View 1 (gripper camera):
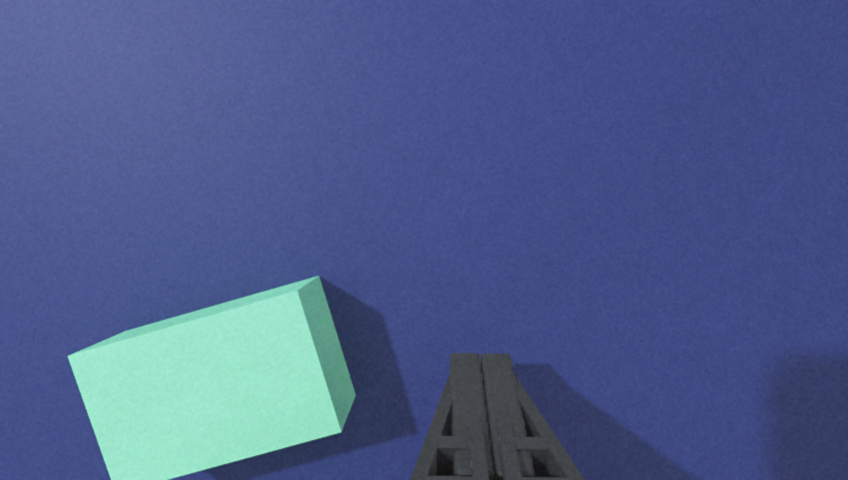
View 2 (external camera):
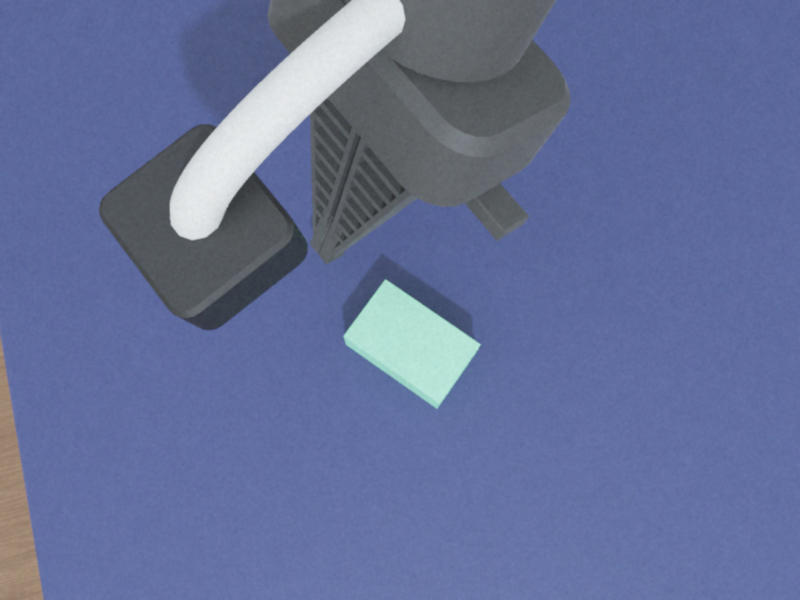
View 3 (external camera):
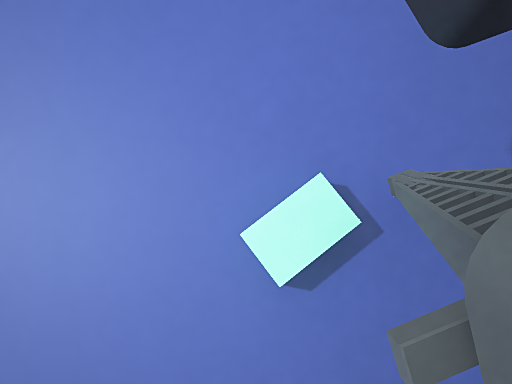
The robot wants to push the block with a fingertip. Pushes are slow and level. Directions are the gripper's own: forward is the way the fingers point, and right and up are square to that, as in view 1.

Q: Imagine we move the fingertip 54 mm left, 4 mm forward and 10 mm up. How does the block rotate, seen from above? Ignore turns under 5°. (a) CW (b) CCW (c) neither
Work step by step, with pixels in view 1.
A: The push goes from (478, 370) to (218, 318).
In view 1, it goes mostly left.
The center of mass is at (224, 377). Projected to the push's height, it's at (218, 382).
The push's line passes above the center of mass.
Pushing left, above the center of mass, turns it counterclockwise.
Answer: b
